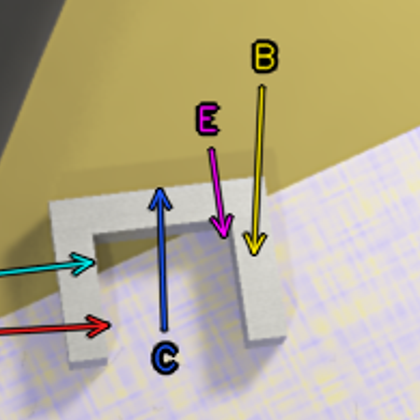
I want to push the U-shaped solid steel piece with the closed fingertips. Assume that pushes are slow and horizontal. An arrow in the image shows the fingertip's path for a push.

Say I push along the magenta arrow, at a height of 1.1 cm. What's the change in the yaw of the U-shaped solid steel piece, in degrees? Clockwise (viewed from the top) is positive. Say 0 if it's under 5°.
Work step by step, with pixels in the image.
The push goes from (211, 149) to (224, 234).
In the image, it goes mostly down.
The center of mass is at (163, 255).
The push's line passes right of the center of mass.
Pushing down, right of the center of mass, turns it clockwise.
Answer: 24
